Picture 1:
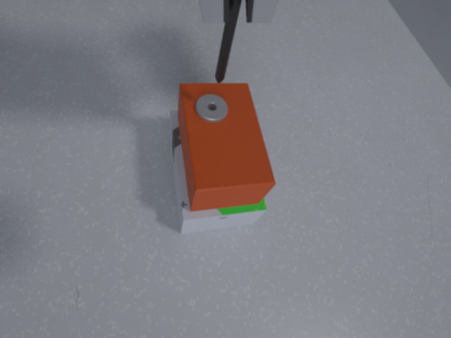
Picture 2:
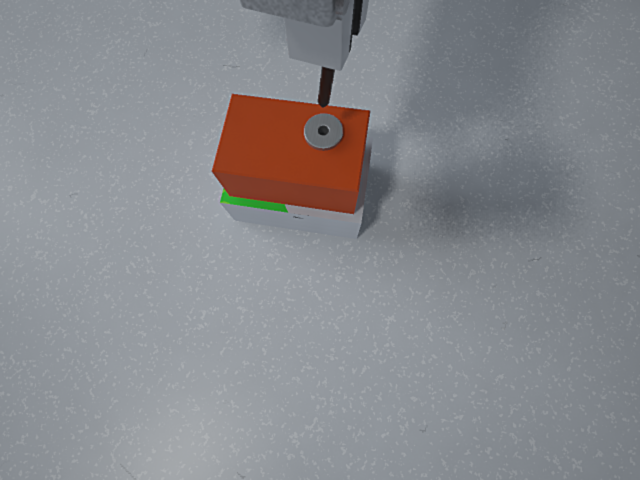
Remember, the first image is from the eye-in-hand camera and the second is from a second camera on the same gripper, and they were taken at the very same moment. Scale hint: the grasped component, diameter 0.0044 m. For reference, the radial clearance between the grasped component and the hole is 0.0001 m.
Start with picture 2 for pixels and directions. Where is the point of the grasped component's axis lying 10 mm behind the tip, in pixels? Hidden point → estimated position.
(325, 88)
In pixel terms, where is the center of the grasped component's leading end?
(322, 105)
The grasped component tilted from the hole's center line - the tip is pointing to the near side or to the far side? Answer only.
Far side
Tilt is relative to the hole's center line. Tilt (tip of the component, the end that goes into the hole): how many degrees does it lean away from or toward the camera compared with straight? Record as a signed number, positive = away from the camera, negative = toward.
2°
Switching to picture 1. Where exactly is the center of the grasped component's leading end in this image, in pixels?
(218, 81)
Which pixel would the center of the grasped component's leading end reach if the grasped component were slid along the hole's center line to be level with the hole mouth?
(213, 106)
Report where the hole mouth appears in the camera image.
(212, 106)
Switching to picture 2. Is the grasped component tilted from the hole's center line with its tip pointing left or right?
Left
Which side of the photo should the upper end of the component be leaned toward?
The left.
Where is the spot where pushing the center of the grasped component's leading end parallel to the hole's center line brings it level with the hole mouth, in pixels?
(323, 131)
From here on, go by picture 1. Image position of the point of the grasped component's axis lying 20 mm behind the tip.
(227, 41)
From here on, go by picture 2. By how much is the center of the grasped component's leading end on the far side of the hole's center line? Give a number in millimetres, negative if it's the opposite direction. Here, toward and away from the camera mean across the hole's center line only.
0
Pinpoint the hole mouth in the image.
(323, 130)
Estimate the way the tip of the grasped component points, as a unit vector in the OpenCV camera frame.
[-0.06, 0.22, 0.97]
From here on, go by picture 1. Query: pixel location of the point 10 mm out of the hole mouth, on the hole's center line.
(215, 93)
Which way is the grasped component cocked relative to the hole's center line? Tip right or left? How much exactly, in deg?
1° right
